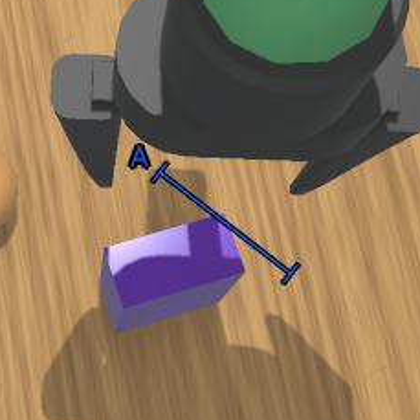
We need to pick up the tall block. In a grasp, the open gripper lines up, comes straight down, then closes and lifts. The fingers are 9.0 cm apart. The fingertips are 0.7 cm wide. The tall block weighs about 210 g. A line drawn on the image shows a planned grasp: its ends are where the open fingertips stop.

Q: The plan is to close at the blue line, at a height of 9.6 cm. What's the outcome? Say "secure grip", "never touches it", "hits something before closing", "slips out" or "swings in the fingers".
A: slips out
